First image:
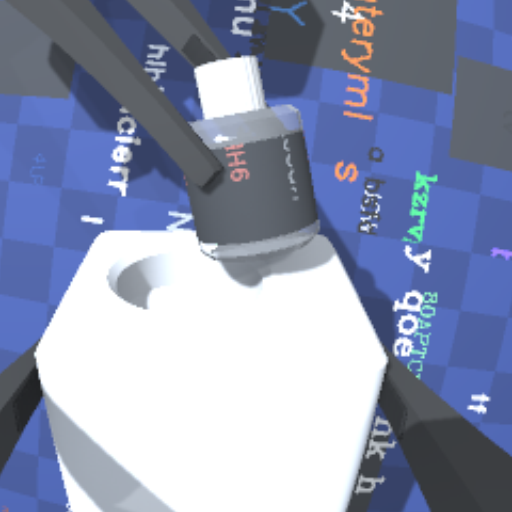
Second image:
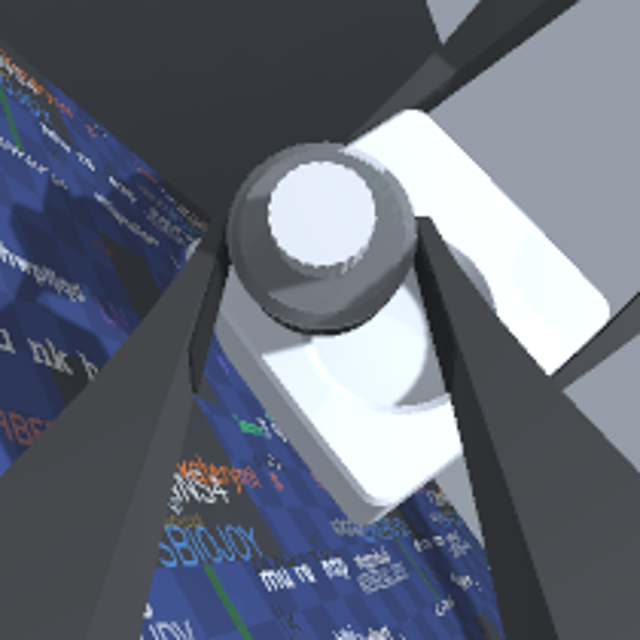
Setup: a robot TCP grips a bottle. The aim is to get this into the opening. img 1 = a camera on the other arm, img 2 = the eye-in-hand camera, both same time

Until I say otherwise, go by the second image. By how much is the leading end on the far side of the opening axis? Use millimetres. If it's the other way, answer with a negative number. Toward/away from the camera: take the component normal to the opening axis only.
7.6

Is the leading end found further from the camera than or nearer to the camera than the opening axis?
further

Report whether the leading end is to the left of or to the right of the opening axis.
left

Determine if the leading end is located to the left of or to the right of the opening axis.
left

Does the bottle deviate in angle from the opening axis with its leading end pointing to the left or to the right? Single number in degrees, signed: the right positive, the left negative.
-2

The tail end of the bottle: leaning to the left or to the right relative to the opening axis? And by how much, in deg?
2 degrees right

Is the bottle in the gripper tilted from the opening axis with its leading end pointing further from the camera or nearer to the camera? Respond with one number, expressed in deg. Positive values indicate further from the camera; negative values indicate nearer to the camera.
15
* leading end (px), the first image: (260,245)
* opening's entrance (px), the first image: (189,272)
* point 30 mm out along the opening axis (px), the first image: (189,144)
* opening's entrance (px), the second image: (399,317)
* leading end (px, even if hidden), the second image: (321,262)
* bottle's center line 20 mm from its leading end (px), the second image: (321,243)
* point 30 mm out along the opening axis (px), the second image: (417,252)
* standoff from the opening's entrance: 4.6 mm
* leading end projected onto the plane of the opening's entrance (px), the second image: (321,271)
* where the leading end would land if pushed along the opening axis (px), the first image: (259,262)

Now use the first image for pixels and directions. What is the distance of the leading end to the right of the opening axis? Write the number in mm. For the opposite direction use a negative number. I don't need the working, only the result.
16.6

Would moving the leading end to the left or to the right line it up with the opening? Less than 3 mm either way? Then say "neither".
left

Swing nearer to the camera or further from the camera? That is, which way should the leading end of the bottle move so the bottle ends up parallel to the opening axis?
further

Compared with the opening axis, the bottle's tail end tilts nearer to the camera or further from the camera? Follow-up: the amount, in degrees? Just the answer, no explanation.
9 degrees further
